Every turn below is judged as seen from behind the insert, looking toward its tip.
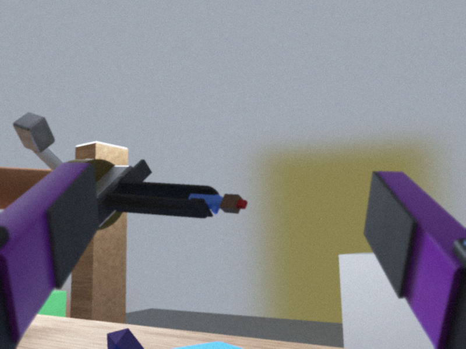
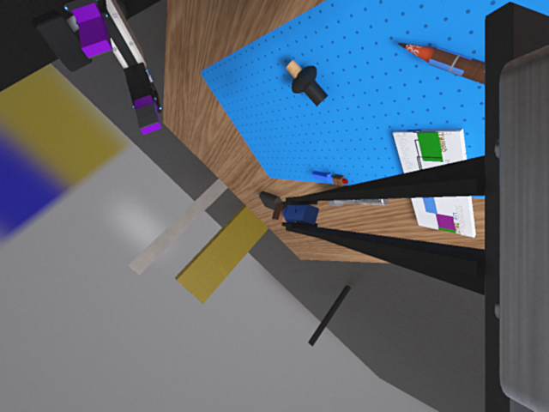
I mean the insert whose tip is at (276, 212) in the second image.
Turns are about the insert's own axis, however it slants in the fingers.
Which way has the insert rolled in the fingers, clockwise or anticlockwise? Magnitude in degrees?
Clockwise, 18°

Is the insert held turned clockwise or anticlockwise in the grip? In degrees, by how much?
Clockwise, 18°
